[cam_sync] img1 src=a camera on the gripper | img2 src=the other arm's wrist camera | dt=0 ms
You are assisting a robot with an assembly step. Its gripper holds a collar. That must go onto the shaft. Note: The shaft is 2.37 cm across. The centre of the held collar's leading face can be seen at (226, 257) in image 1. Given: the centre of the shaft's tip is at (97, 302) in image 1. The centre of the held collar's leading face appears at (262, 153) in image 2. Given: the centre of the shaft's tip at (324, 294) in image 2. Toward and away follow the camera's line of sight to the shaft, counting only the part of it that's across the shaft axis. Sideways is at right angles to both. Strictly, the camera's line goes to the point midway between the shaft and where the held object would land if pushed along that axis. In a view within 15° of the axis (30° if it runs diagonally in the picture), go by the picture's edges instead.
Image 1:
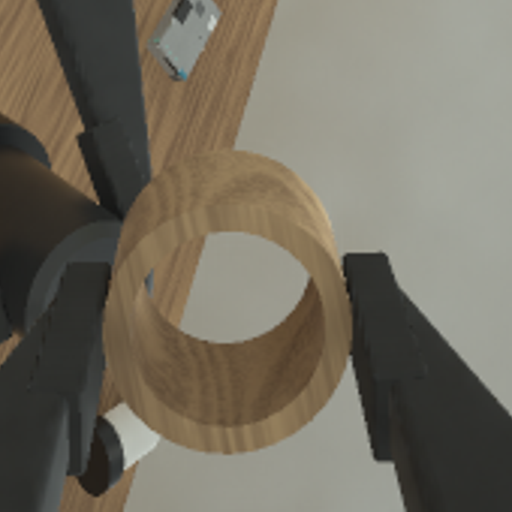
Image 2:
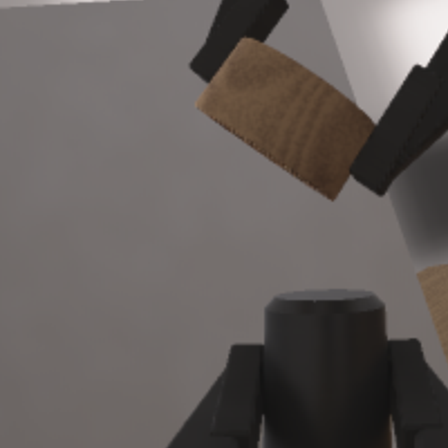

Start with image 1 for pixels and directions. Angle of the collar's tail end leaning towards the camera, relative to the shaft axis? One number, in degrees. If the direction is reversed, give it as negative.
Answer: 21
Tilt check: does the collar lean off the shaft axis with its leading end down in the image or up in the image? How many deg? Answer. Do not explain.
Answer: Up, 28°
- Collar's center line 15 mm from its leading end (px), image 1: (227, 325)
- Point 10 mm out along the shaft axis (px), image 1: (125, 328)
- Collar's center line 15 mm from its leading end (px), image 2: (306, 89)
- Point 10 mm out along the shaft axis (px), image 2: (323, 240)
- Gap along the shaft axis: 26.2 mm
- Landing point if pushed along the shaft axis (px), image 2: (260, 303)
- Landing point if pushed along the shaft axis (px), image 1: (142, 202)
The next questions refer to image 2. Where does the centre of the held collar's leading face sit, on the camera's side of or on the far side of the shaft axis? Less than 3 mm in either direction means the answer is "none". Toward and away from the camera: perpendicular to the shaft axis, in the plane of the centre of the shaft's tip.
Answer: Camera's side
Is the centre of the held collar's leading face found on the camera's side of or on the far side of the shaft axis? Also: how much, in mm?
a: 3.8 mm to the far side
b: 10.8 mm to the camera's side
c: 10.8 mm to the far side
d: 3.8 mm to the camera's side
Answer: b
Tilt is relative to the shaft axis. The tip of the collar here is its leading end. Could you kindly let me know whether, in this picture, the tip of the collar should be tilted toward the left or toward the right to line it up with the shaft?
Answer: The tip should be tilted toward the right.
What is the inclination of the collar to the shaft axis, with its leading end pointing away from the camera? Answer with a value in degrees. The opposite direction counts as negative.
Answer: 3
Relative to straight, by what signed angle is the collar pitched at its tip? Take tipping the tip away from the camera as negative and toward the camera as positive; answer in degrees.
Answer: -3°
